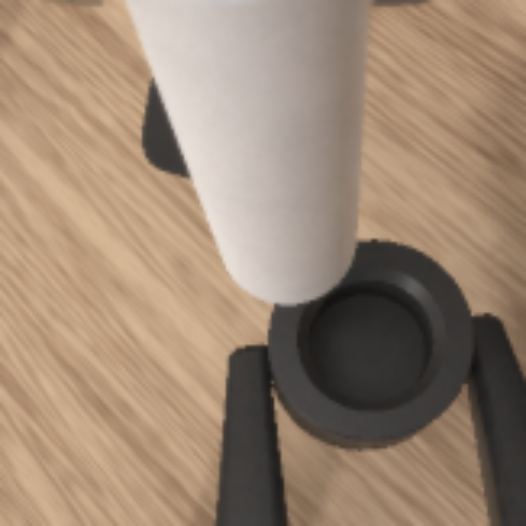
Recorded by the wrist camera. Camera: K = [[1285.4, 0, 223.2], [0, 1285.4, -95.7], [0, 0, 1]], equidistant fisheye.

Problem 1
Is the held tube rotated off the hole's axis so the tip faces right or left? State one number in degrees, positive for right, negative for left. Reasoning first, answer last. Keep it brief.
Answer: Tip at (288, 237)
50 mm back along its center line: (271, 133)
If it were straight, that would be at (290, 133)
The difference has a component of 19.0 px left
At about 8.87 px/mm, that's 19.0 / 8.87 = 2.1 mm
Its rear end leans asin(2.1 / 50) = 2° that way, so its tip points right
Final answer: 2
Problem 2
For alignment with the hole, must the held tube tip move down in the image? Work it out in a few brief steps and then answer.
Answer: Tip at (288, 237), hole at (372, 338)
Gap along the axis ≈ 27.8 mm
Pushed straight in, it lands at (286, 276)
Its miss has a component of 64.7 px up in the image
Scale that way ≈ 5.75 px/mm
Offset = 64.7 / 5.75 = 11.3 mm
Final answer: Yes
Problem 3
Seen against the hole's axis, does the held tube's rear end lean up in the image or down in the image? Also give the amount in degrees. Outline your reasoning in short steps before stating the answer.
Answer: Tip at (288, 237)
50 mm back along its center line: (271, 133)
If it were straight, that would be at (290, 133)
The difference has a component of 1.0 px up in the image
At about 8.38 px/mm, that's 1.0 / 8.38 = 0.1 mm
Its rear end leans asin(0.1 / 50) = 0° that way
Final answer: 0°
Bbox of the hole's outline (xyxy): [309, 278, 434, 400]
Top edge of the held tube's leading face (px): (286, 172)
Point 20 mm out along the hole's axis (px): (381, 318)
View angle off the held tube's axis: 14°
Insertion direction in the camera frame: [0.04, 0.48, 0.88]
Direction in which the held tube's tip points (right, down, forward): [0.08, 0.48, 0.87]
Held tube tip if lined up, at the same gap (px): (385, 308)
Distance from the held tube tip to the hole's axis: 18.0 mm
